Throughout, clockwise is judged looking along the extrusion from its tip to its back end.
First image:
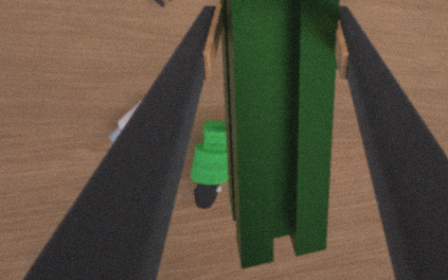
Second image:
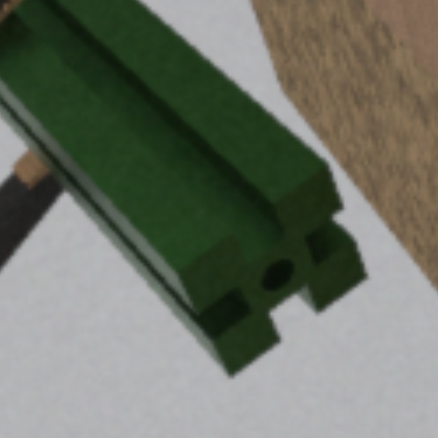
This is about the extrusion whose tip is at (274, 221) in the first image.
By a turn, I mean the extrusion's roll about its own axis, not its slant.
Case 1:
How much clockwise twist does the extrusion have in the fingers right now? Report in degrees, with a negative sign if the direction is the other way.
13

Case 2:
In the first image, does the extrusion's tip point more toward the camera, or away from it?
Away
